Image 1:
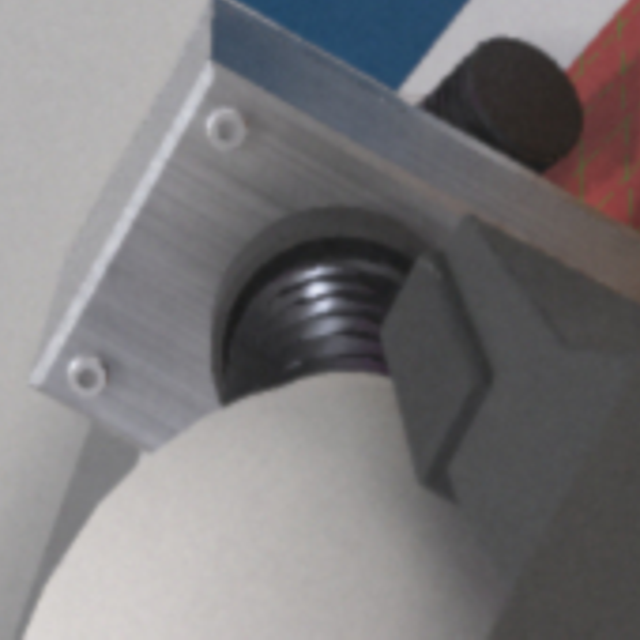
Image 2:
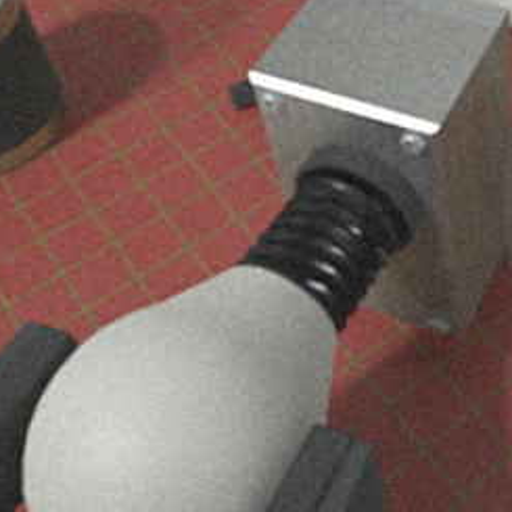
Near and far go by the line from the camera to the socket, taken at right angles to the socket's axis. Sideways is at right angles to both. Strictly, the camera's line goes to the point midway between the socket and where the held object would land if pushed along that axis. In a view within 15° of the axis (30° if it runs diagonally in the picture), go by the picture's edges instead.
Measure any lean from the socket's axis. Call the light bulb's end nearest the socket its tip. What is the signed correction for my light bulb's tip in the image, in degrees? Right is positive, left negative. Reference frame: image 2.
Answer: -4°
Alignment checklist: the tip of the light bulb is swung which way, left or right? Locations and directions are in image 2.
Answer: right
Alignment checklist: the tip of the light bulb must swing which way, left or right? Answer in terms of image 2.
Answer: left
